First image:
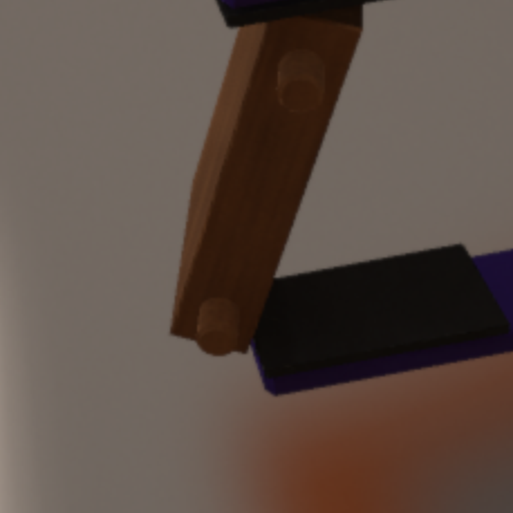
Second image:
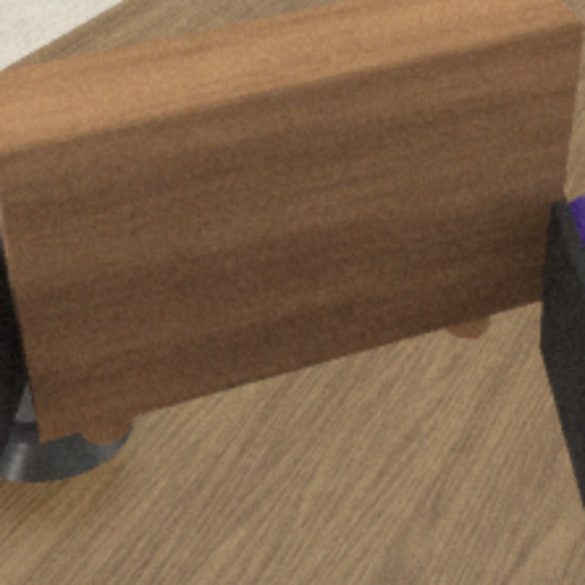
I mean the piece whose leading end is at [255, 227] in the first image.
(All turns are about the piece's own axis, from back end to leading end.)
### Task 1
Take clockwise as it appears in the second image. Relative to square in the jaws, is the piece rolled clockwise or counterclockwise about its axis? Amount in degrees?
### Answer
Counterclockwise, 20°
